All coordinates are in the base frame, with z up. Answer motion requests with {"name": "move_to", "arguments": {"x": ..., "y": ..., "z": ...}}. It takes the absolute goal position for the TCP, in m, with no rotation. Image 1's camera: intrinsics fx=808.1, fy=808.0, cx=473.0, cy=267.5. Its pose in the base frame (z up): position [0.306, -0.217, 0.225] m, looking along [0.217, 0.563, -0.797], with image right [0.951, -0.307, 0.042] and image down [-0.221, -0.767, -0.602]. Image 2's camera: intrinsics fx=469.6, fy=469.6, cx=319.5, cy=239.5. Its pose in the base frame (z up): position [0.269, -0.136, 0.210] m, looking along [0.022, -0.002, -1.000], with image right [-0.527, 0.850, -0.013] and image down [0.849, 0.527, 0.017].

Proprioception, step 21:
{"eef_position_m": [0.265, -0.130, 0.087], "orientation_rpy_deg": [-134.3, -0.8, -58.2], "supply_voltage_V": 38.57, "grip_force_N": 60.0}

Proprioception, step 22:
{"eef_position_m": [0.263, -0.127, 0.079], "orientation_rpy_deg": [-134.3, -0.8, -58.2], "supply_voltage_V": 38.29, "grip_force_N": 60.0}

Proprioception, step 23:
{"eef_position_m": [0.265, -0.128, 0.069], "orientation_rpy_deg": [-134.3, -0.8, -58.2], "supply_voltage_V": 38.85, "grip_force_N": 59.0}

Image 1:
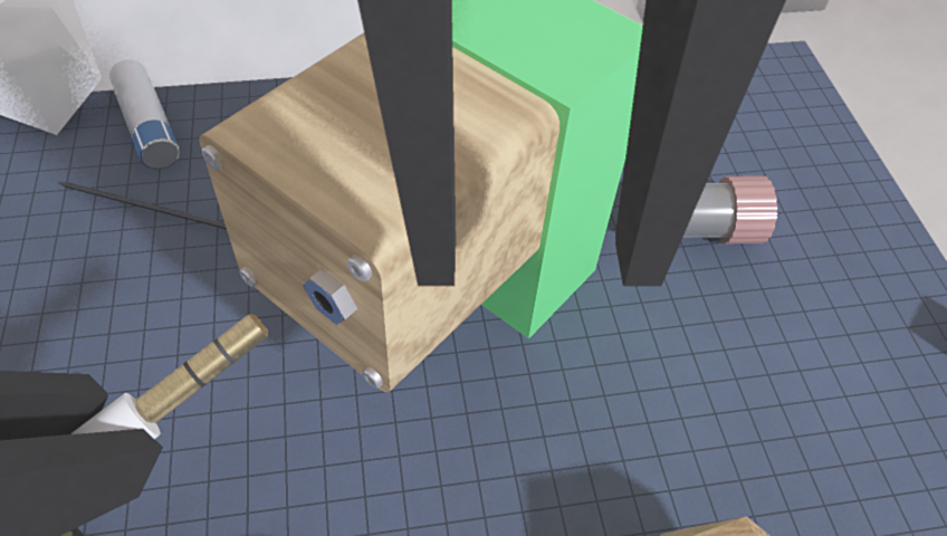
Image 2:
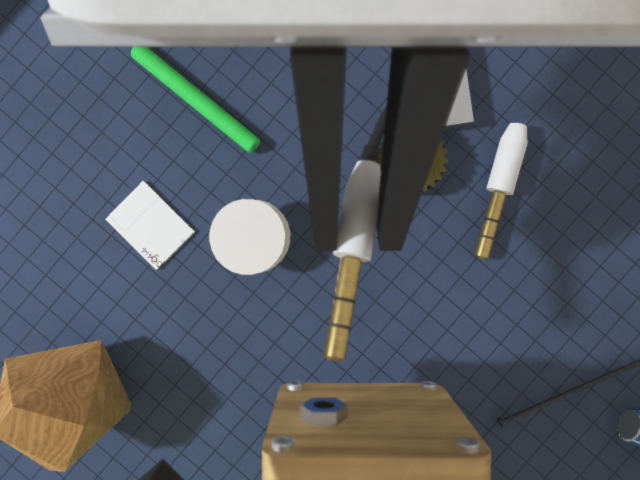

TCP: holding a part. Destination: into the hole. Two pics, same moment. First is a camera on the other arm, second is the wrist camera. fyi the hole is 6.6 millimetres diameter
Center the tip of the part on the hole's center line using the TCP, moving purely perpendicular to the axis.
{"name": "move_to", "arguments": {"x": 0.266, "y": -0.130, "z": 0.064}}
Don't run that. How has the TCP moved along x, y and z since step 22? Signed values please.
[0.002, -0.001, -0.010]
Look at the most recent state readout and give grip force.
59.0 N
